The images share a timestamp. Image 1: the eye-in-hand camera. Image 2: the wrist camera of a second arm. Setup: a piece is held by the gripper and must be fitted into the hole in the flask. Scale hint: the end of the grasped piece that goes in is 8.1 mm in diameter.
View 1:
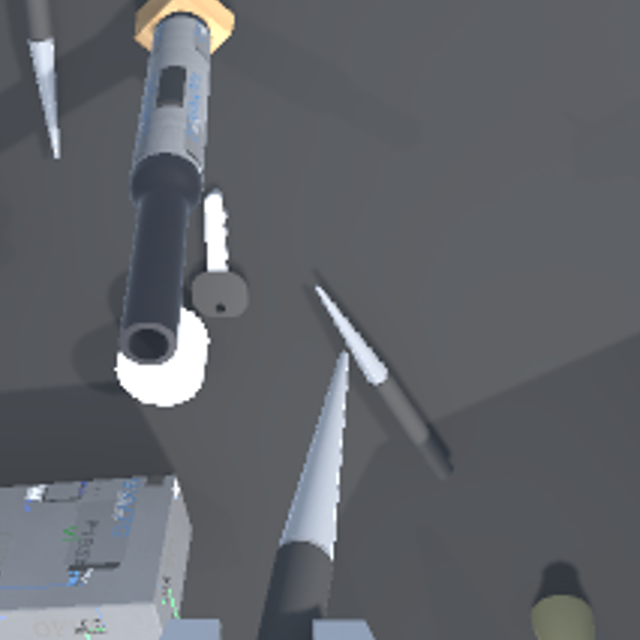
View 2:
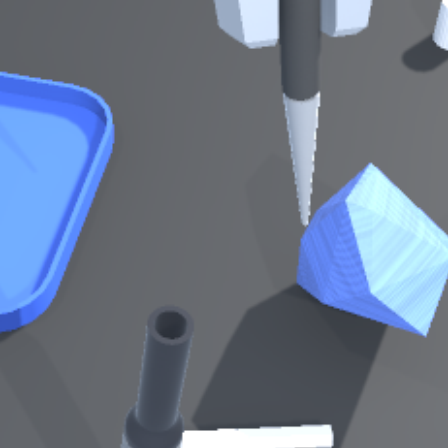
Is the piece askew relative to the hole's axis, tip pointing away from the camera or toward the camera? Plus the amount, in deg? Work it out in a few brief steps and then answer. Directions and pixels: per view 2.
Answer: If it were straight, the piece would be seen about 42° from end-on
It's seen about 39° from end-on
Its back end leans 42 - 39 = 3° toward the camera, so its tip points away from the camera
Final answer: 3 degrees away
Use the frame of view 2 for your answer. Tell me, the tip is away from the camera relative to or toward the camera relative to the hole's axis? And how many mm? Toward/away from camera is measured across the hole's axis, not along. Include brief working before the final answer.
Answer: View 2: tip at (304, 223), hole at (170, 324)
View 1: tip at (344, 355), hole at (148, 344)
Let g be the gap along the axis, d the offset away from view 2's camera, and s the offset to the right in view 2
s ≈ 27.1 mm
In view 2 it looks 31.3 mm out along the axis: 0.57 g + 0.82 d - 0.07 s = 31.3
In view 1 it looks -1.7 mm out along the axis: 0.69 g - 0.67 d + 0.27 s = -1.7
Solving: g = 15.7 mm, d = 29.6 mm
Final answer: 29.6 mm away
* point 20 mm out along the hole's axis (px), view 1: (139, 420)
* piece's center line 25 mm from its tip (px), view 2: (303, 155)
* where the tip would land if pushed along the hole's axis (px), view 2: (293, 260)
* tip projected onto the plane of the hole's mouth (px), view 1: (338, 297)
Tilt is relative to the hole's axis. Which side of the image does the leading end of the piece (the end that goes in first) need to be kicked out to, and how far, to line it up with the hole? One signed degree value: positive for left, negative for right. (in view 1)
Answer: 12°
